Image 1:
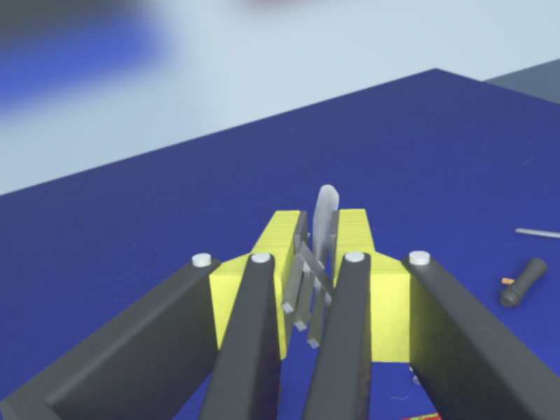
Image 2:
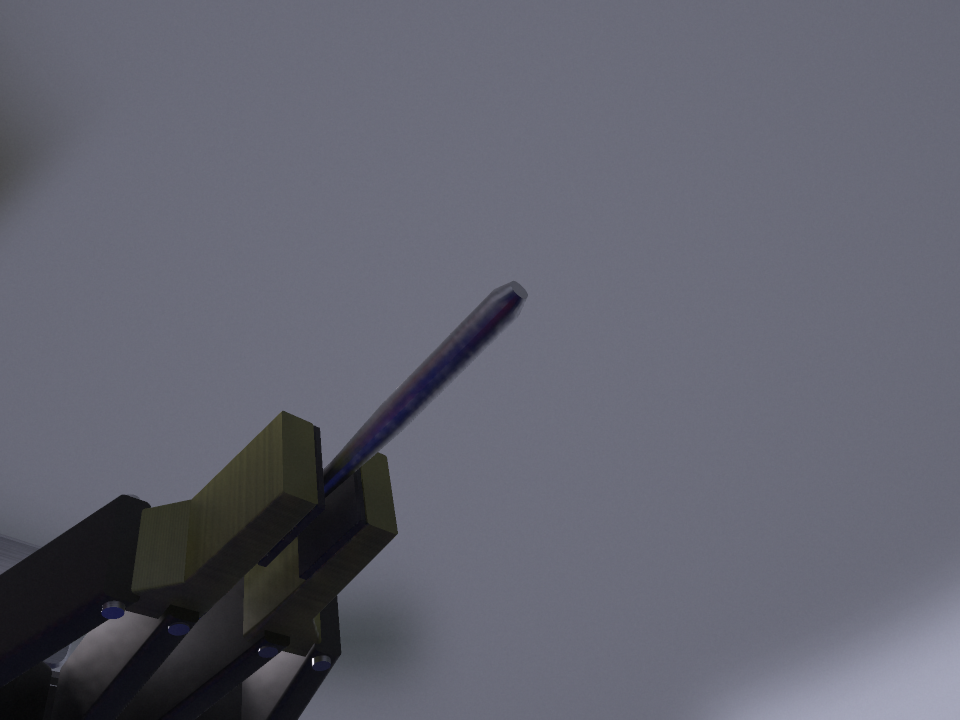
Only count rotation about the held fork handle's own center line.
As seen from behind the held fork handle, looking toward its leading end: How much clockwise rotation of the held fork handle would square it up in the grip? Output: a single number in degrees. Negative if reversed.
31
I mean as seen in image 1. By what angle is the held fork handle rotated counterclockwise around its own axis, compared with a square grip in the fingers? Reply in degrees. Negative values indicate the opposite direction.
31
